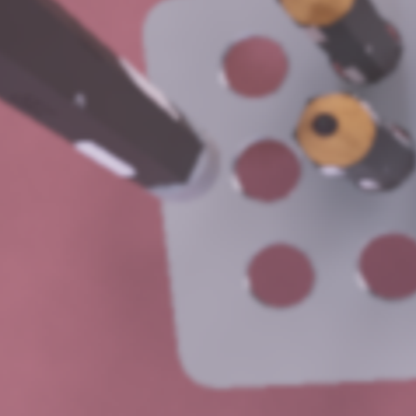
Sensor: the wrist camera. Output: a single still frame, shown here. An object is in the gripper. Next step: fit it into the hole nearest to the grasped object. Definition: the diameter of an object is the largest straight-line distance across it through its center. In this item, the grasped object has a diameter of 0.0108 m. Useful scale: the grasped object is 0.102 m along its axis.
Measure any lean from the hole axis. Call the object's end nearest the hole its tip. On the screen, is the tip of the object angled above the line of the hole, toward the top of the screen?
No
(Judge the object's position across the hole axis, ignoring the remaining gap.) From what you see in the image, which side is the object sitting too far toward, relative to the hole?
The left
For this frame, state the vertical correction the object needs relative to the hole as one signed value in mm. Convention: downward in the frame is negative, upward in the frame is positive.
+2.1 mm
